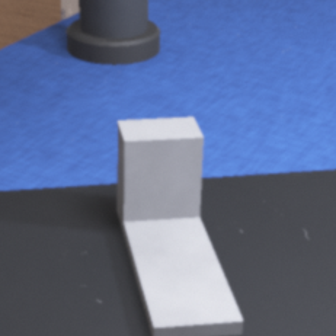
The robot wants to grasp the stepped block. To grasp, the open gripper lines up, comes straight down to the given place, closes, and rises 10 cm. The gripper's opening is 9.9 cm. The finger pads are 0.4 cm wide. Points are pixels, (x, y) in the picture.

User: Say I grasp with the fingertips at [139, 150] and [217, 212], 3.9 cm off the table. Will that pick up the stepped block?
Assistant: Yes
